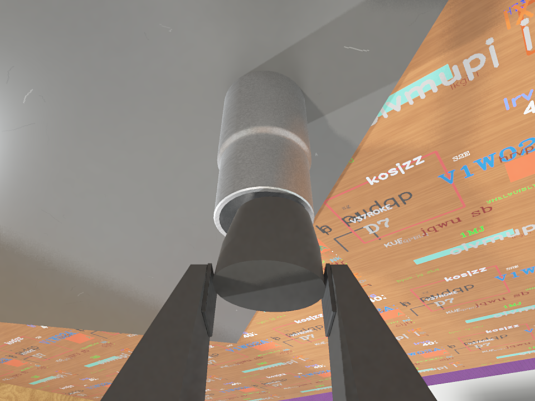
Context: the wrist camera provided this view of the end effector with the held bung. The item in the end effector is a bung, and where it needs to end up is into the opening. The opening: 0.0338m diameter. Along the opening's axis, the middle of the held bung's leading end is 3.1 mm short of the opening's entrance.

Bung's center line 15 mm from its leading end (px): (270, 256)
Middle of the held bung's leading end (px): (273, 221)
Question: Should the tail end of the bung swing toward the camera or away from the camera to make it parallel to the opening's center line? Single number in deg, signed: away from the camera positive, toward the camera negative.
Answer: 0
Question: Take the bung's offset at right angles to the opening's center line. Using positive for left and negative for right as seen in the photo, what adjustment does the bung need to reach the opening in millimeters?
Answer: +3.3 mm
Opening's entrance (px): (264, 221)
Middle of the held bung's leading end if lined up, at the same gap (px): (264, 228)
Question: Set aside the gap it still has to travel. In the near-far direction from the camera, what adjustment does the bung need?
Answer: Move it farther from the camera.
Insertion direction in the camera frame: [0.00, -0.77, 0.64]
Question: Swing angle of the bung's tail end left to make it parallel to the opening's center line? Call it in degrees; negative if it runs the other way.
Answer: -4
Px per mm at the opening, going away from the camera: 1.6
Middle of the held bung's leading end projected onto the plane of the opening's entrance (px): (272, 214)
